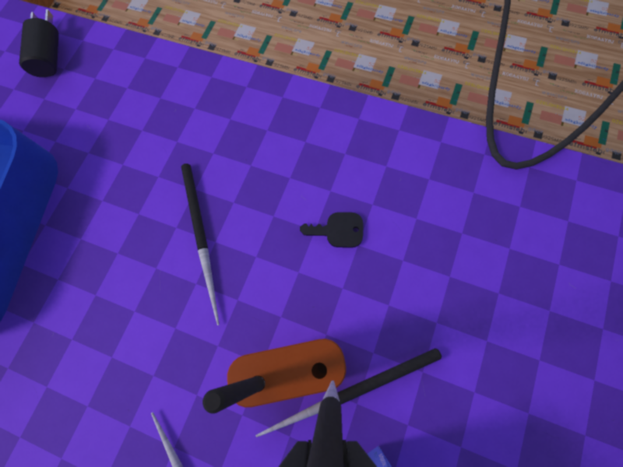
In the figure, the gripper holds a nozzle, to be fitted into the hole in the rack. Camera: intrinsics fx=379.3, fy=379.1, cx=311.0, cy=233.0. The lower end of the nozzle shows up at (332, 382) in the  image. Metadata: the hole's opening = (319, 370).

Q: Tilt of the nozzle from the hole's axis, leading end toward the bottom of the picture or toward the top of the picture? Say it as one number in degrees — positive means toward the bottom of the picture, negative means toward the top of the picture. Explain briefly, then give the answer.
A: Leading end at (332, 382)
50 mm back along its center line: (330, 406)
If it were straight, that would be at (330, 394)
The difference has a component of 12.9 px toward the bottom of the picture
At about 3.37 px/mm, that's 12.9 / 3.37 = 3.8 mm
Its rear end leans asin(3.8 / 50) = 4° that way, so its leading end points toward the top of the picture
Answer: -4
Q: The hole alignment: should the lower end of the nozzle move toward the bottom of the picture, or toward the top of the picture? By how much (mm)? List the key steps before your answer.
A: Leading end at (332, 382), hole at (319, 370)
Gap along the axis ≈ 5.6 mm
Pushed straight in, it lands at (332, 381)
Its miss has a component of 10.4 px toward the bottom of the picture
Scale that way ≈ 2.29 px/mm
Offset = 10.4 / 2.29 = 4.5 mm
Answer: 4.5 mm up
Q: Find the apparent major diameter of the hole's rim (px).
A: 17
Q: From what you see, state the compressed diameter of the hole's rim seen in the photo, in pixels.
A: 16
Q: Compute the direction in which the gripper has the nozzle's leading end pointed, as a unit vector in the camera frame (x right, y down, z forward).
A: [0.07, 0.22, 0.97]
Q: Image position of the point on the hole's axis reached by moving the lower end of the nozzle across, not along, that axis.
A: (318, 371)
